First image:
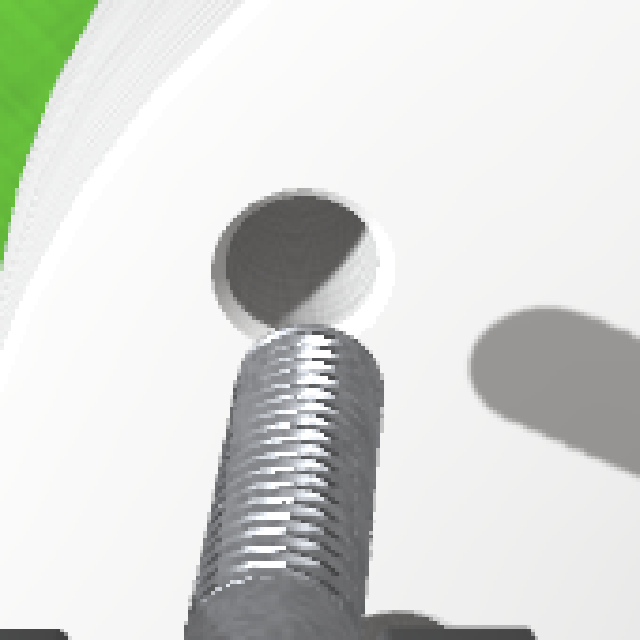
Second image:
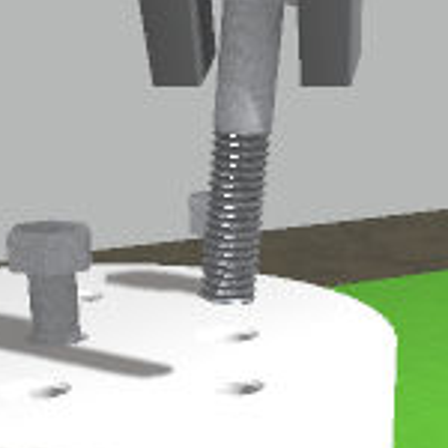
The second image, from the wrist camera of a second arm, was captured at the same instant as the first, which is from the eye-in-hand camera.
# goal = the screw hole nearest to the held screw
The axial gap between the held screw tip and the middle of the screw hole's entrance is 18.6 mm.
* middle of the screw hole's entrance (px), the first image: [302, 272]
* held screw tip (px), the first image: [310, 385]
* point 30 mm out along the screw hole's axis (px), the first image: [315, 464]
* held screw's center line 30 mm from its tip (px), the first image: [276, 615]
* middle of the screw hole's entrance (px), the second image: [228, 385]
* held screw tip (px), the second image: [226, 298]
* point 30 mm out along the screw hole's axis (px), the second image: [225, 242]
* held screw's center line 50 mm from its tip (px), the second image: [250, 36]
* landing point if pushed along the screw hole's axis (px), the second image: [228, 385]
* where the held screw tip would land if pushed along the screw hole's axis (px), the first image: [303, 273]

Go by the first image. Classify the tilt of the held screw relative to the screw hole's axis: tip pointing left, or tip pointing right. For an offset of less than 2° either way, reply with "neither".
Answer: right

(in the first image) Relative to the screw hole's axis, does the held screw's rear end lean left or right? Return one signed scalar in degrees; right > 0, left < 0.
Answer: -6
